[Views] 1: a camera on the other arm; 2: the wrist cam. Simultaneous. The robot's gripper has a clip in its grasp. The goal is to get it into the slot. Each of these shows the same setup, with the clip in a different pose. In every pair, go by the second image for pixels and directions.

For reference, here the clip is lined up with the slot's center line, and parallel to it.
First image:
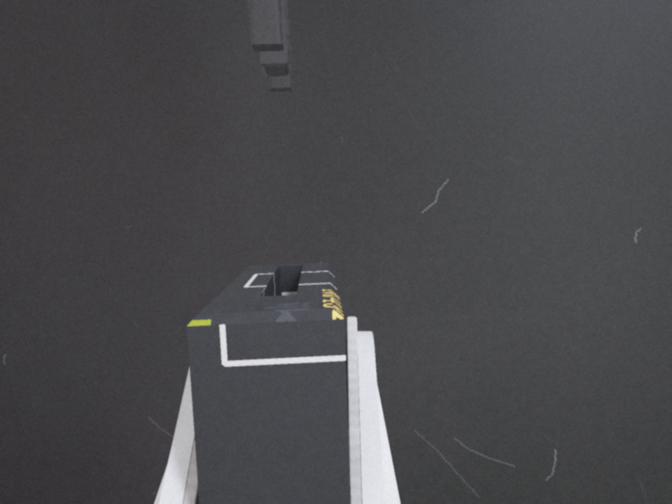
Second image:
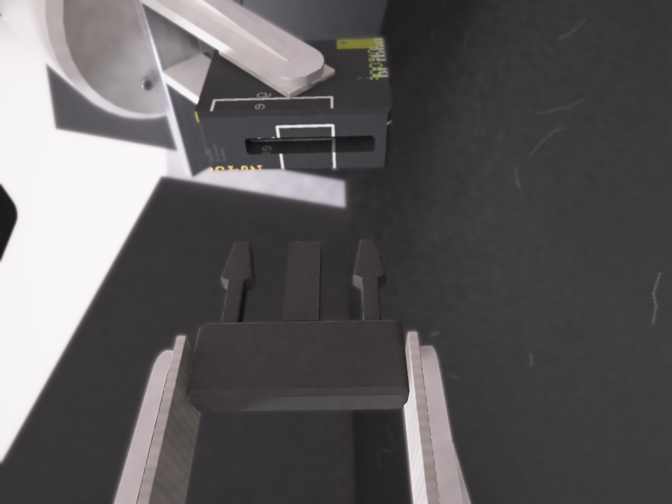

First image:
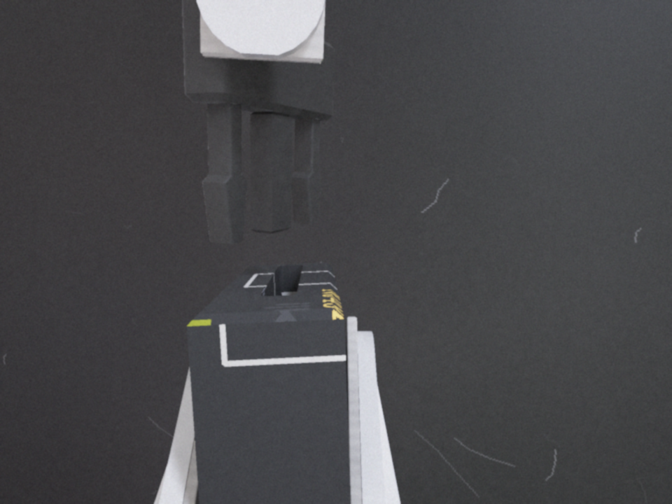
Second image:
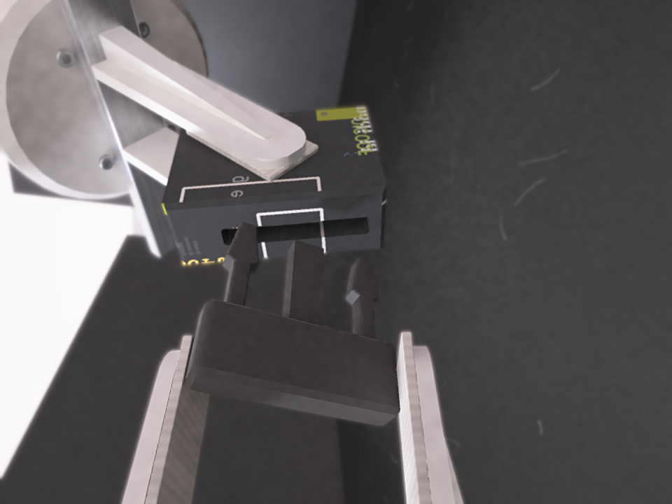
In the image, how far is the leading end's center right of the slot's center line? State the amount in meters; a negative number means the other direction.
0.0018

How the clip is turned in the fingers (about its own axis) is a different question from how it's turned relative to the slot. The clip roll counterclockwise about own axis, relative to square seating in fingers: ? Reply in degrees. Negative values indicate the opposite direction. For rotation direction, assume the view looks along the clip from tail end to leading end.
-26

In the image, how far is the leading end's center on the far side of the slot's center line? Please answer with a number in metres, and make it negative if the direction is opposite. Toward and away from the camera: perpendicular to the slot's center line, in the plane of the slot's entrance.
-0.0023

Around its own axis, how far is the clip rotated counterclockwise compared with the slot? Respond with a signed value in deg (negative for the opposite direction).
-26
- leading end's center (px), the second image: [305, 248]

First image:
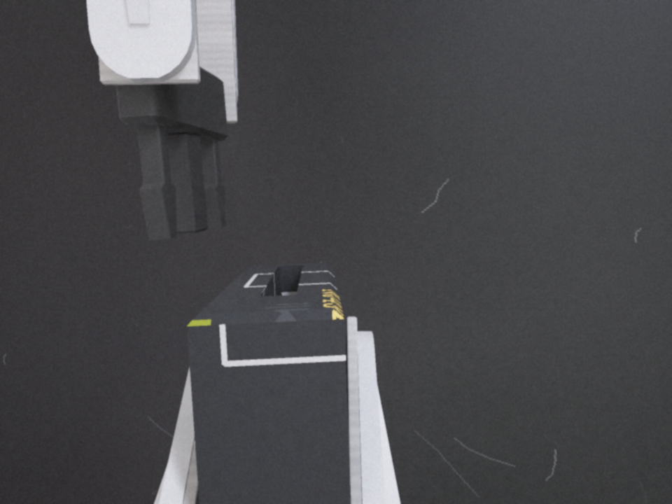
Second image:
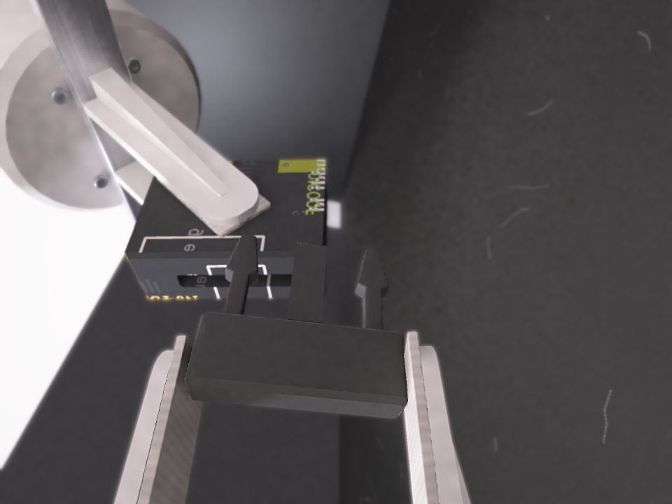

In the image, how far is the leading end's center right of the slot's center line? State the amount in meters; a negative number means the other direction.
0.0143

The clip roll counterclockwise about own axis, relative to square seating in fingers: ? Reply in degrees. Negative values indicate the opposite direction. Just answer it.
-10

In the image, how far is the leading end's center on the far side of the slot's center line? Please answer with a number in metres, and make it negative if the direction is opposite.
-0.0233

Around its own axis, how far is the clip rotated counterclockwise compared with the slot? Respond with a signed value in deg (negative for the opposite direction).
-10
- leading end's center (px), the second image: [310, 249]
